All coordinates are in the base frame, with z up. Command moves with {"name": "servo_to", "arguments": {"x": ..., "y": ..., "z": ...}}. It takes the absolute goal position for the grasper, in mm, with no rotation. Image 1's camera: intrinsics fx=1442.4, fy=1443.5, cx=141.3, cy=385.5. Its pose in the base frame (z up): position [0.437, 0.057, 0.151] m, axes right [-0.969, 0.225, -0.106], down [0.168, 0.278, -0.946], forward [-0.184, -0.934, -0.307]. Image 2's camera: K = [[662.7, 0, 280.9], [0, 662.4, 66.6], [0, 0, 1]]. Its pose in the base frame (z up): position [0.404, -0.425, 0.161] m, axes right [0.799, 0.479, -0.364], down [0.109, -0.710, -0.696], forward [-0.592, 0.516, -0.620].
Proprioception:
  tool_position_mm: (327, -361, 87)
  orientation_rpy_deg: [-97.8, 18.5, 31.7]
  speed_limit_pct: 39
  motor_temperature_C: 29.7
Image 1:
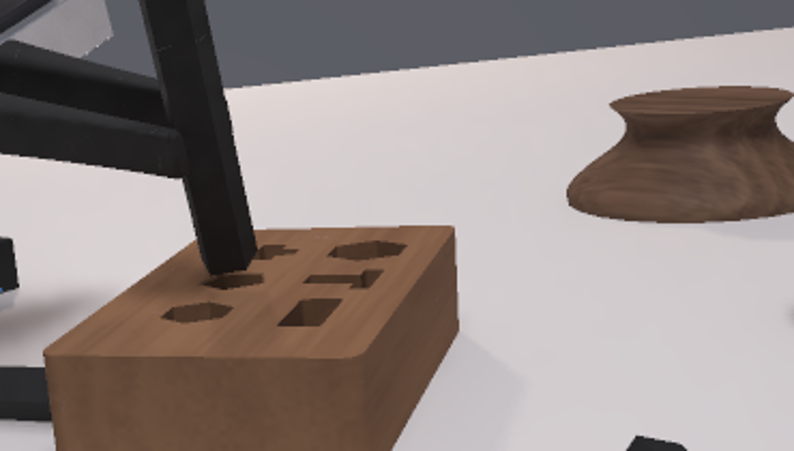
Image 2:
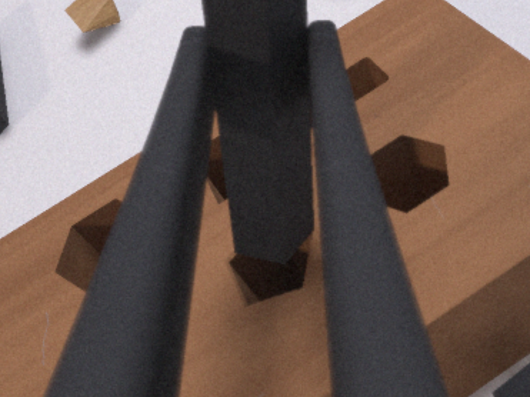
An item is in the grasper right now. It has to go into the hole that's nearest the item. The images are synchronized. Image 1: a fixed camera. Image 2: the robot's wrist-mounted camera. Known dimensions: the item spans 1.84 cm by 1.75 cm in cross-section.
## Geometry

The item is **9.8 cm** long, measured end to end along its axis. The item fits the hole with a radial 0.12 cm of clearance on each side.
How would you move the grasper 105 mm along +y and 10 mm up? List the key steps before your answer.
Now at (327, -361, 87)
Move by (0, 105, 10)
x: 327 + 0 = 327
y: -361 + 105 = -256
z: 87 + 10 = 97
So: {"name": "servo_to", "arguments": {"x": 327, "y": -256, "z": 97}}
